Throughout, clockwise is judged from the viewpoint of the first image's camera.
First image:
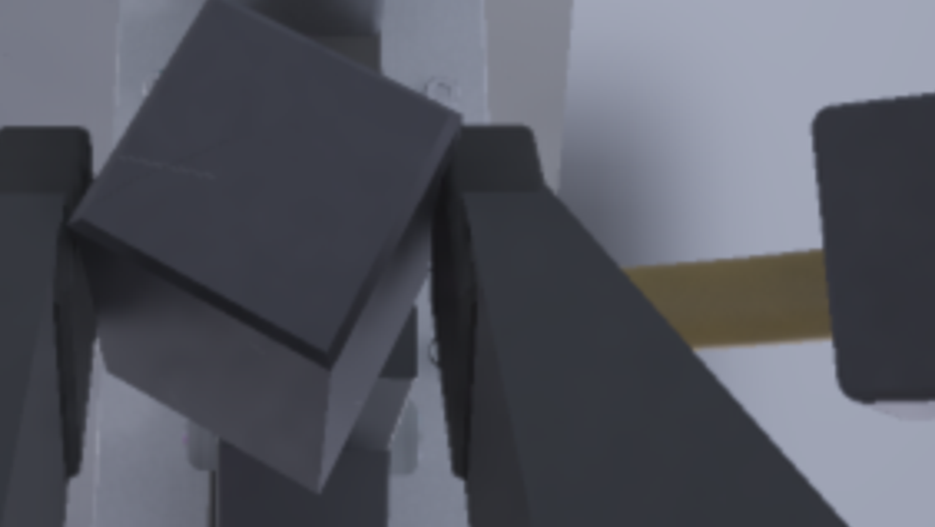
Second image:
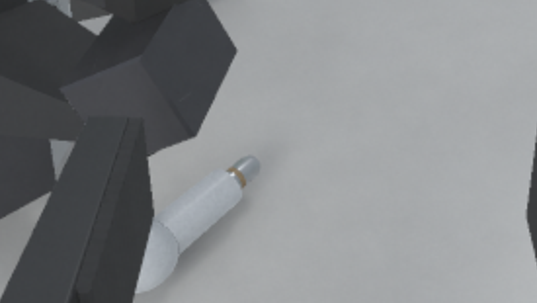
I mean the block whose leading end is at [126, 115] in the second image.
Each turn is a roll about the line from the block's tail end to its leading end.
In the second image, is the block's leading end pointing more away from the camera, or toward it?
toward
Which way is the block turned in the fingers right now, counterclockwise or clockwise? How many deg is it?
clockwise, 29°
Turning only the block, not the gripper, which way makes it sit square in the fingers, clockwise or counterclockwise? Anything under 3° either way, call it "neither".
counterclockwise
